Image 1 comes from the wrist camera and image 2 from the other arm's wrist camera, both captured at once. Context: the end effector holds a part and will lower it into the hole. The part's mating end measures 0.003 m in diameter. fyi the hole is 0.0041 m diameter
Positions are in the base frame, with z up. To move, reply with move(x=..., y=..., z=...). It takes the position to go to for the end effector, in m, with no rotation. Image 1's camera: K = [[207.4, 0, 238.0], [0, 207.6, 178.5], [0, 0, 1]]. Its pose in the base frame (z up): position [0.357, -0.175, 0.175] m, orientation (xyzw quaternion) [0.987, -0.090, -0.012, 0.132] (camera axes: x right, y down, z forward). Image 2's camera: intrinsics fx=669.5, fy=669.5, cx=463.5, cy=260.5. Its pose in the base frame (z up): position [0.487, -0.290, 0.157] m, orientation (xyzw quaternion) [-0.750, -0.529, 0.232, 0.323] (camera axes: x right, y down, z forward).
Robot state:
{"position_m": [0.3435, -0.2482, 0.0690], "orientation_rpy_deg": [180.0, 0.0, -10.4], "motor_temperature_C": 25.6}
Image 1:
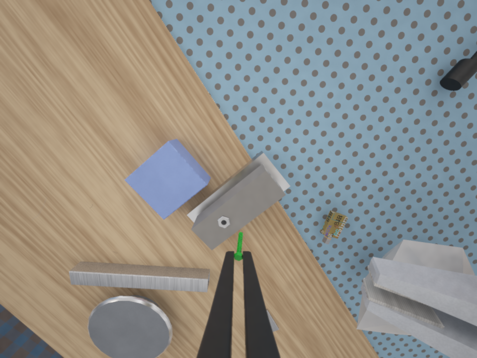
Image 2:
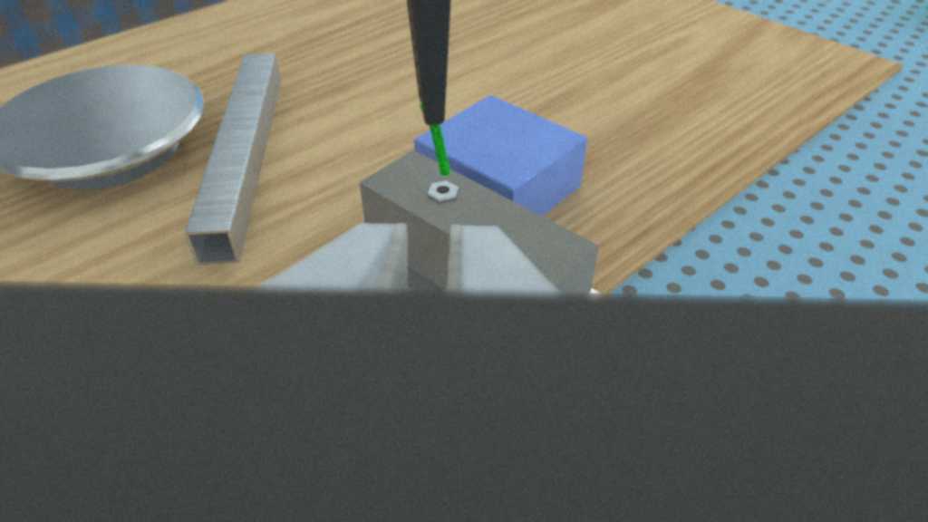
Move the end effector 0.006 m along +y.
move(x=0.3435, y=-0.2422, z=0.0690)

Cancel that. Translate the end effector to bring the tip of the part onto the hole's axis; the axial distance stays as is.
move(x=0.3313, y=-0.2454, z=0.0690)

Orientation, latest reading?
[180.0, 0.0, -10.4]
